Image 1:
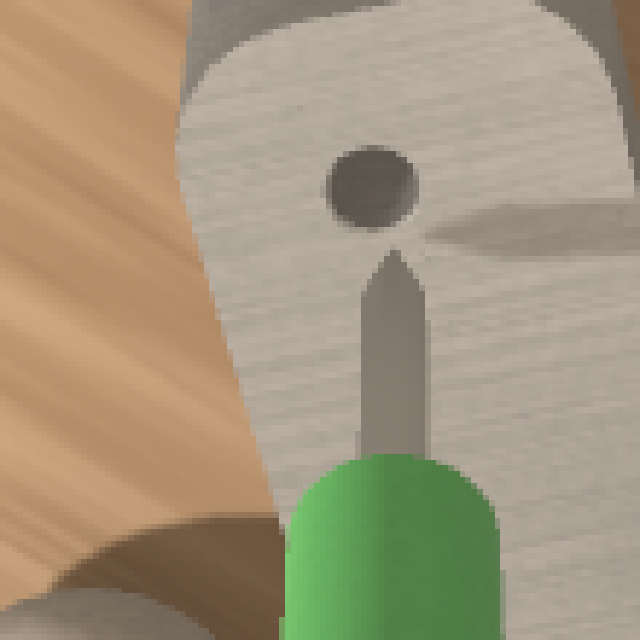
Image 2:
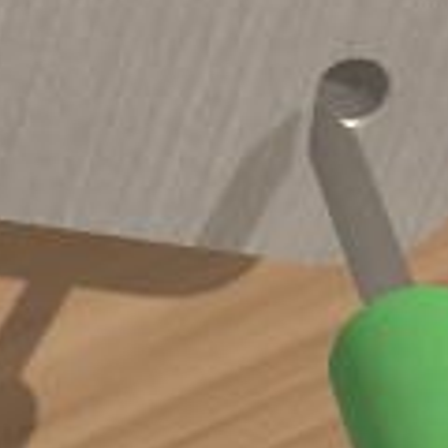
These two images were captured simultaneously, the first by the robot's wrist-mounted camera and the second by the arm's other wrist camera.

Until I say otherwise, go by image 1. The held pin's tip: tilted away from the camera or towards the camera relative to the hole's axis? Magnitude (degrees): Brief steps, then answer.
If it were straight, the held pin would be seen about 29° from end-on
It's seen about 30° from end-on
Its rear end leans 30 - 29 = 1° away from the camera, so its tip points towards the camera
Final answer: 1° towards
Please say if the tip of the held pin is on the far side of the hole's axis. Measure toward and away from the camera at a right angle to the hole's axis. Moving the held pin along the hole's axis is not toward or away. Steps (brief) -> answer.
Image 1: tip at (393, 252), hole at (373, 191)
Image 2: tip at (317, 106), hole at (353, 92)
Let g be the gap along the axis, d the offset away from image 1's camera, and s the offset to the right in image 1
s ≈ 0.9 mm
In image 1 it looks 2.8 mm out along the axis: 0.47 g + 0.88 d - 0.01 s = 2.8
In image 2 it looks 0.0 mm out along the axis: 0.57 g - 0.64 d + 0.52 s = 0.0
Solving: g = 1.7 mm, d = 2.3 mm
Final answer: Yes
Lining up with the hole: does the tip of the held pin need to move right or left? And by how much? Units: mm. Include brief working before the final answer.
Tip at (393, 252), hole at (373, 191)
Gap along the axis ≈ 1.7 mm
Pushed straight in, it lands at (393, 235)
Its miss has a component of 19.9 px right
Scale that way ≈ 21.68 px/mm
Offset = 19.9 / 21.68 = 0.9 mm
Final answer: 0.9 mm left
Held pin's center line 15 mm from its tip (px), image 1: (393, 427)
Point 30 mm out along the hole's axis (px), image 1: (370, 552)
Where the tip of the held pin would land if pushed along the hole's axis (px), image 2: (311, 90)
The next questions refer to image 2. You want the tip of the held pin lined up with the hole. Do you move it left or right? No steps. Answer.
Right
